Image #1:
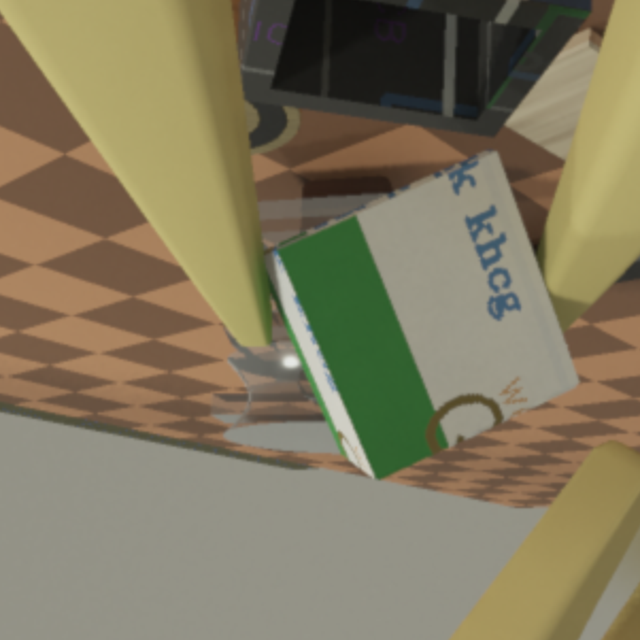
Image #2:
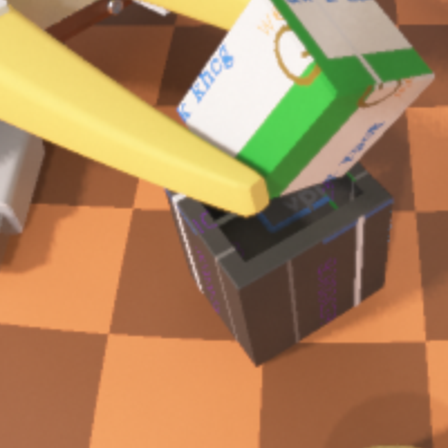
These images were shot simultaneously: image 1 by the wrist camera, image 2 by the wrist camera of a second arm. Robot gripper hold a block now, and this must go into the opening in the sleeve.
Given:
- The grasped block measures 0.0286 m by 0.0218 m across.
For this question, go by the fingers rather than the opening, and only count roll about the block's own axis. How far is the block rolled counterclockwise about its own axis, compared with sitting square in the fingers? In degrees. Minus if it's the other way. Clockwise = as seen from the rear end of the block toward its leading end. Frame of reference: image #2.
-12
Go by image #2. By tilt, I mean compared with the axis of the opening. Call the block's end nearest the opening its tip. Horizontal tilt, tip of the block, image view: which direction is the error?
Left
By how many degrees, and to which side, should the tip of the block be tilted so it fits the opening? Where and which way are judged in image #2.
34° to the right
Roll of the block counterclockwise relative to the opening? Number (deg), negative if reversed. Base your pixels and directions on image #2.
4
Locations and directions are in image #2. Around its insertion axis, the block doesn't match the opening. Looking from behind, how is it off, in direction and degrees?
Counter-clockwise by 4°
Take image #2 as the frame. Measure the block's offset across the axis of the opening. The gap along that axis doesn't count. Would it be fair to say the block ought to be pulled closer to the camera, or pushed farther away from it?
pushed
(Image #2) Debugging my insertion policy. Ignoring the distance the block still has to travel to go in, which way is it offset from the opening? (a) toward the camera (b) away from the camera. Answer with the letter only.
a
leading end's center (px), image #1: (365, 204)
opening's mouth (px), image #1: (397, 61)
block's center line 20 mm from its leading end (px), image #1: (424, 351)
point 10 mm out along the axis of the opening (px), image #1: (394, 137)
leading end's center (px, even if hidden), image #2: (262, 146)
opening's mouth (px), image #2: (276, 190)
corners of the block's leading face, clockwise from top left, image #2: (179, 113), (282, 96), (338, 174), (238, 206)
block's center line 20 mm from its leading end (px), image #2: (318, 77)
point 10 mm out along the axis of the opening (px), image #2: (272, 161)
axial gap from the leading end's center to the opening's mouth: 18.4 mm
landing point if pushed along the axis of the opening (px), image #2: (269, 203)
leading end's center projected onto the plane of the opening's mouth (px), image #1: (371, 65)
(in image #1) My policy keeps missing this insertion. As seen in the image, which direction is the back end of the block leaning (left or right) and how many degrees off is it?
Right, 25 degrees
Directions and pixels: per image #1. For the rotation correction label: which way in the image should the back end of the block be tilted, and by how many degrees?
Left, 25°
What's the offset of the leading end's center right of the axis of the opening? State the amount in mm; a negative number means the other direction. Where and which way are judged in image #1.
-3.2
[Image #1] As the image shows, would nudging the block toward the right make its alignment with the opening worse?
No
